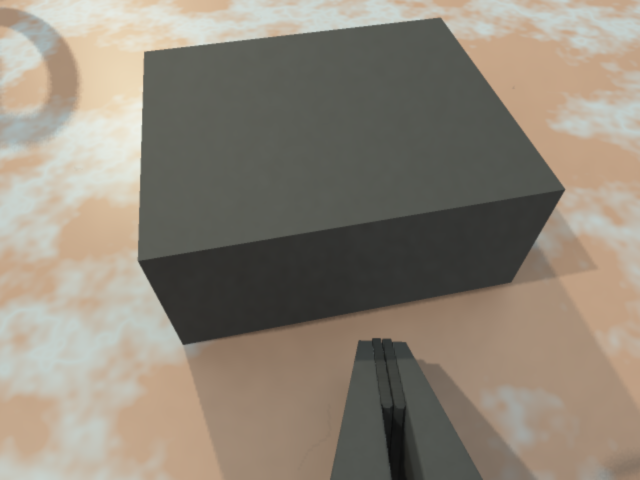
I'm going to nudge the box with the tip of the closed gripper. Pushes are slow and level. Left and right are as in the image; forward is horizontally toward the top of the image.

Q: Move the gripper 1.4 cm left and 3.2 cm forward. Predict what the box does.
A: It slides, and turns clockwise by about 10° (seen from above).

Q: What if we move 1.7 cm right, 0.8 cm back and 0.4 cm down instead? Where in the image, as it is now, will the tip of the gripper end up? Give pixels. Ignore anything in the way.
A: (464, 416)

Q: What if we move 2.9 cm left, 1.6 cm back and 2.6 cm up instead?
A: (200, 410)
